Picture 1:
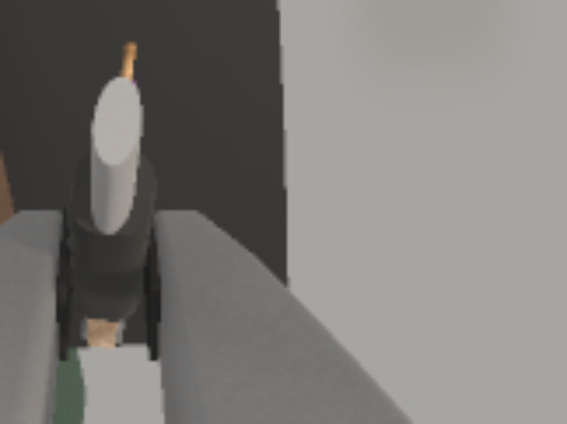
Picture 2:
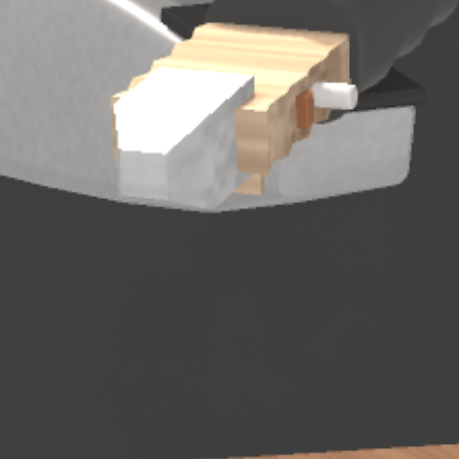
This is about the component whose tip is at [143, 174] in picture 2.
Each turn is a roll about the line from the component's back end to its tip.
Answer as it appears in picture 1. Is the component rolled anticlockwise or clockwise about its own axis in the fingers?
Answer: clockwise
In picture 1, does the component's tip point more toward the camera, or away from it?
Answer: away
